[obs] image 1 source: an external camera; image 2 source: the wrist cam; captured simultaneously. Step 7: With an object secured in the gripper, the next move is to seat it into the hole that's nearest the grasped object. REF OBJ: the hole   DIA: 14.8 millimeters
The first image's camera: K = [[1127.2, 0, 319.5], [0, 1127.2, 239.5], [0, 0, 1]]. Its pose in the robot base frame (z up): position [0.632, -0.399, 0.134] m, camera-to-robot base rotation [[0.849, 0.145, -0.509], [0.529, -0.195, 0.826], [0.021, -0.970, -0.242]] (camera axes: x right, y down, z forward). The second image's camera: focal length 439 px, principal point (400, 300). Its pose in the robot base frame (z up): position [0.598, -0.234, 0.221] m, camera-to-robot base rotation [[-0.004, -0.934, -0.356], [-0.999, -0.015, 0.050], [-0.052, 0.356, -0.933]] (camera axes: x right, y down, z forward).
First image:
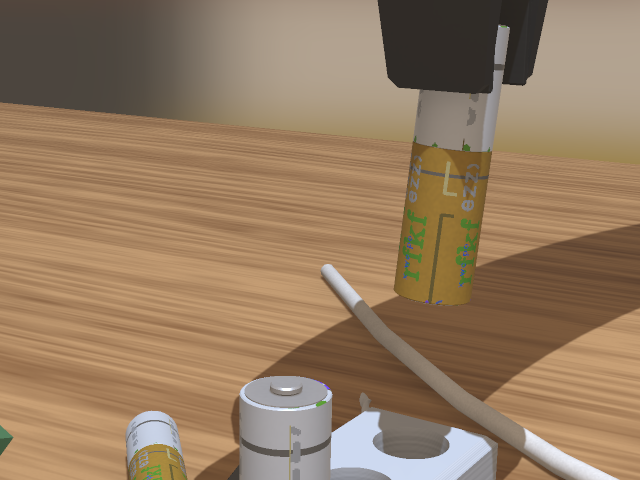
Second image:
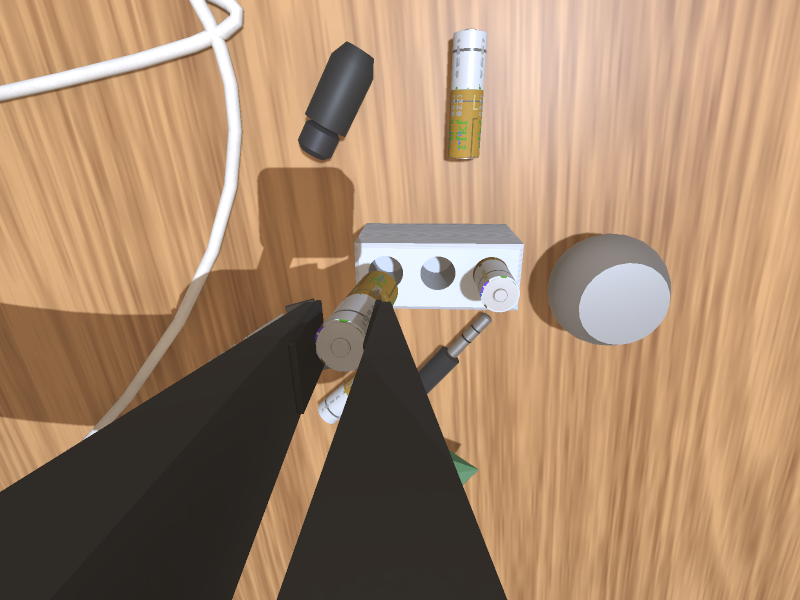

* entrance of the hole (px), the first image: (411, 442)
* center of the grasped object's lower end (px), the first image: (431, 296)
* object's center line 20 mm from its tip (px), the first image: (446, 189)
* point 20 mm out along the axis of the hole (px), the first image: (415, 343)
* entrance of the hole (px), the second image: (385, 272)
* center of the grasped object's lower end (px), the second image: (378, 290)
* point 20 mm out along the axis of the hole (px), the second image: (381, 288)
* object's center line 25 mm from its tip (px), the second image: (363, 313)
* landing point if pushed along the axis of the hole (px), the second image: (385, 266)
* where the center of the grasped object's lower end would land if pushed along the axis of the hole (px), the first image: (424, 446)

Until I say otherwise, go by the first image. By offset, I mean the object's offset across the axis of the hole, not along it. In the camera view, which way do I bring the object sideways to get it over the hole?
To the left

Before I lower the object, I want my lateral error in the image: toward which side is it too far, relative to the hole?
The right.

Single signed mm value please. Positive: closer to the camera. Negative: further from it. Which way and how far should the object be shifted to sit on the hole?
-1.2

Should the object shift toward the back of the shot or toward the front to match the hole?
Toward the back

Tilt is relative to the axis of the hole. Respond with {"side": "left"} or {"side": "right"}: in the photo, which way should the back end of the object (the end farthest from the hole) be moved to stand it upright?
{"side": "left"}

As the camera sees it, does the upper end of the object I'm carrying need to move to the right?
No

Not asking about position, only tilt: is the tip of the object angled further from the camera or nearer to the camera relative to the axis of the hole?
nearer

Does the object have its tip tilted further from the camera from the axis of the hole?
no
